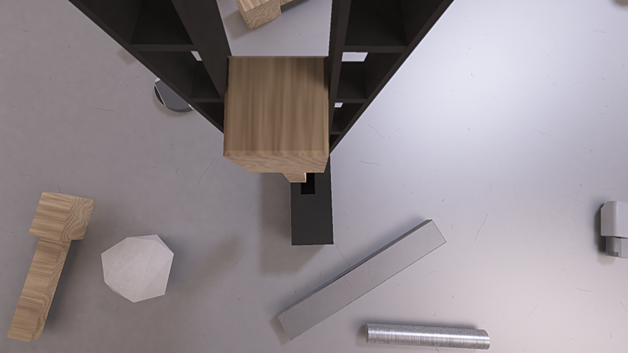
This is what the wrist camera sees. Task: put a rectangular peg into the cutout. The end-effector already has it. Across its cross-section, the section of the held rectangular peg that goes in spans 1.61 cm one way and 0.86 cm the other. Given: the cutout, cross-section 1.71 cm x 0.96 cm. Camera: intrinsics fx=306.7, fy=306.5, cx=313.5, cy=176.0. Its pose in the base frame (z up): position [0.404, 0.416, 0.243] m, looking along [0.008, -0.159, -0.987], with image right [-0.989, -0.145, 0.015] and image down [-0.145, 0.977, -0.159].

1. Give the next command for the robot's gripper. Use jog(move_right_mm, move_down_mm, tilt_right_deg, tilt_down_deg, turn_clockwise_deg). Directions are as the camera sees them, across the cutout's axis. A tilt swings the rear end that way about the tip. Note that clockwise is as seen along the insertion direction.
jog(4.9, 2.2, 1, -3, -2)

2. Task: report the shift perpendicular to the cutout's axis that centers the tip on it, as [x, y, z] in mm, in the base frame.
[-5.1, 1.5, 0.0]

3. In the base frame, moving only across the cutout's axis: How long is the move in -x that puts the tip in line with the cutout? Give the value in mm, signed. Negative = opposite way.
5

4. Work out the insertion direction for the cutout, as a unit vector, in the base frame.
[0.00, 0.00, -1.00]

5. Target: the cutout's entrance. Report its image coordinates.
(307, 181)

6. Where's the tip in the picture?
(298, 167)

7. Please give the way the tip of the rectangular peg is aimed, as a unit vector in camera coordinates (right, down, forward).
[0.00, 0.11, 0.99]

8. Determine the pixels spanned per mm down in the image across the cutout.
1.5

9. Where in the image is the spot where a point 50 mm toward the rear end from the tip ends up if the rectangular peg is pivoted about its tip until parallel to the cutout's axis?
(293, 143)

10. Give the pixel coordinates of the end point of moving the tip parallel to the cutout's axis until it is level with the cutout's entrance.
(300, 178)
